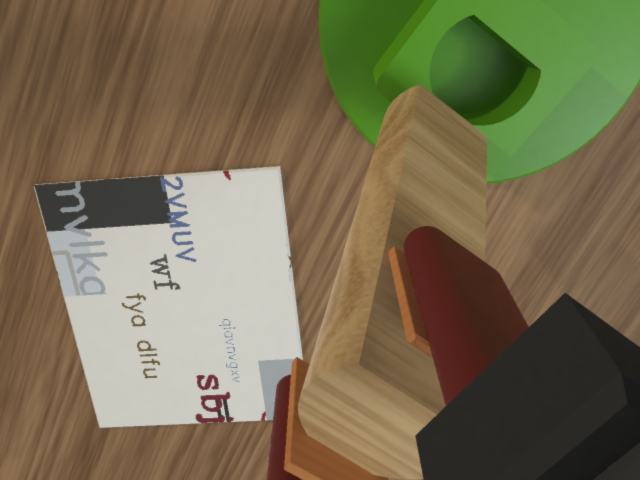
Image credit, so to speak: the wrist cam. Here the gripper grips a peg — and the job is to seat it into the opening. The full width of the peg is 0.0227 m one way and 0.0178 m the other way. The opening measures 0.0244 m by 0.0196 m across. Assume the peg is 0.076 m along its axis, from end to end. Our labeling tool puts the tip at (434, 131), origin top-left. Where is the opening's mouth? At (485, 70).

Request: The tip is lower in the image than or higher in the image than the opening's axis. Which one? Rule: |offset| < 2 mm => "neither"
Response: lower
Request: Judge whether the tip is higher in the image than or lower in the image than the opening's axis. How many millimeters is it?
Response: 12.2 mm lower
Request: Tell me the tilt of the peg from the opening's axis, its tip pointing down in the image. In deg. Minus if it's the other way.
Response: -16
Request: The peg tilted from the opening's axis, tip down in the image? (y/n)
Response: no
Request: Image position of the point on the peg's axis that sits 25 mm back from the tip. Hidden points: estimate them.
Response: (424, 195)
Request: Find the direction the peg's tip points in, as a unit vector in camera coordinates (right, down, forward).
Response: [0.21, -0.60, 0.77]
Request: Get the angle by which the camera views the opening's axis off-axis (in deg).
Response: 14
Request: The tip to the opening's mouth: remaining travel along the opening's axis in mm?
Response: Hard to tell when looking along the axis: about 0 to 12 mm. A look from the side would help.
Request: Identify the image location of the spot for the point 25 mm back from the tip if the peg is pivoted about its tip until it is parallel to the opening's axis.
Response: (451, 161)
